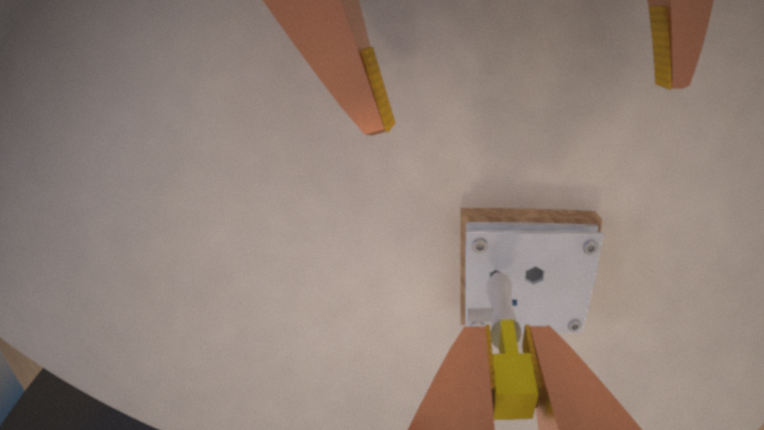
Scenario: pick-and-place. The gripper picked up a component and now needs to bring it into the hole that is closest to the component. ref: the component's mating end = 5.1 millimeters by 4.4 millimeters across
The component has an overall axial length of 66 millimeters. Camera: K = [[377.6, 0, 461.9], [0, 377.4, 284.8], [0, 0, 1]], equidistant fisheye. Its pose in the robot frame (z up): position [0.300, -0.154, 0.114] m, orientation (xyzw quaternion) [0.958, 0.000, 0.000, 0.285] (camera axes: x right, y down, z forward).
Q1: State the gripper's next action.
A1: Move the component 0.7 mm left and 1.6 mm to the far side. Then push it straight in.
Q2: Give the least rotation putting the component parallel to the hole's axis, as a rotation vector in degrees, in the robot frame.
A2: [0, 0, 0]
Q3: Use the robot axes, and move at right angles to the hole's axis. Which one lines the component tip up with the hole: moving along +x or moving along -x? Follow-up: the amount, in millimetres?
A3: 0.4 mm -x
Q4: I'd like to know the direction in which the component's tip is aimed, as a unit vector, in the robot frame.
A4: [0.00, 0.00, -1.00]
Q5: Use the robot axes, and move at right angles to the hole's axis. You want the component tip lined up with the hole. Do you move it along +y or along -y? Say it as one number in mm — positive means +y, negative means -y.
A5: -1.7
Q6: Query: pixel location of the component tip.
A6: x=497, y=277
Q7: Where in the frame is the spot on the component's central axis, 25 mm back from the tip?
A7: x=503, y=315
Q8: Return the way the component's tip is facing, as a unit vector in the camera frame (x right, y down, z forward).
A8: [0.00, -0.55, 0.84]
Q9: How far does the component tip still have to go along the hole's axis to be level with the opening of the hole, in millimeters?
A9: 4.0 mm
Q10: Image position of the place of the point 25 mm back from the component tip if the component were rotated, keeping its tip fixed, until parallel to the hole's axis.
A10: x=503, y=315
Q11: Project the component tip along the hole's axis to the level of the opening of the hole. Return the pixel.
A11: x=496, y=272
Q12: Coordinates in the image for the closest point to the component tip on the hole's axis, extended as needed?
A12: x=496, y=280
